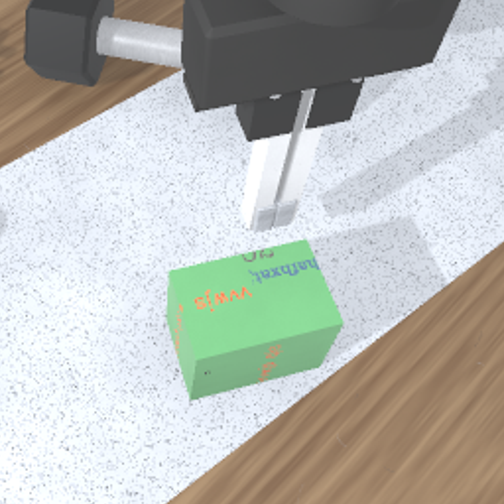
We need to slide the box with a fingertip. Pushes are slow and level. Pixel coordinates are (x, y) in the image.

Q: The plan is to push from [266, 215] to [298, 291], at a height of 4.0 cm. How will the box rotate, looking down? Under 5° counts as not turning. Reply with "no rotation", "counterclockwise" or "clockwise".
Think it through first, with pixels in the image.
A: In the image, it goes mostly down.
The center of mass is at [247, 321]. Projected to the push's height, it's at [250, 311].
The push's line passes right of the center of mass.
Pushing down, right of the center of mass, turns it clockwise.
Answer: clockwise
